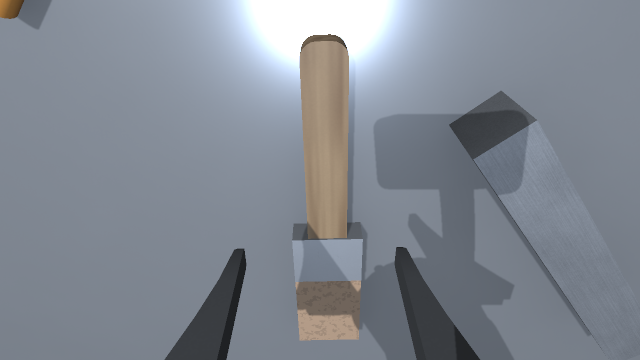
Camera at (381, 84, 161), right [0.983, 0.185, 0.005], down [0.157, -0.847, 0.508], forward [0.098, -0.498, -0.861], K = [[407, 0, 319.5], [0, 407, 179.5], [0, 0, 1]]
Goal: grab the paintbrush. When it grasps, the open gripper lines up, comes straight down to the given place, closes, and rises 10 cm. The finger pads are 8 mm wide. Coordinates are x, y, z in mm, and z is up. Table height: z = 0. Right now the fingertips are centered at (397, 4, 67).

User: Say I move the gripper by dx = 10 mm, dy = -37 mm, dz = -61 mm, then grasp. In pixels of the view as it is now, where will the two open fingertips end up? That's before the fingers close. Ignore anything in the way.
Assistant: (278, 232) and (372, 231)

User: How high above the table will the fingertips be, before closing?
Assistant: 6 mm

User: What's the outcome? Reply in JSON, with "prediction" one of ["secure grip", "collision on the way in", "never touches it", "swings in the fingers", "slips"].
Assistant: {"prediction": "secure grip"}

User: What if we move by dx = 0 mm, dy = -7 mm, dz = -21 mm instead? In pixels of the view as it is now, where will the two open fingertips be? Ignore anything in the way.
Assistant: (252, 232) and (380, 231)

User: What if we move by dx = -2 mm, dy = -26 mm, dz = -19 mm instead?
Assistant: (240, 274) and (361, 273)
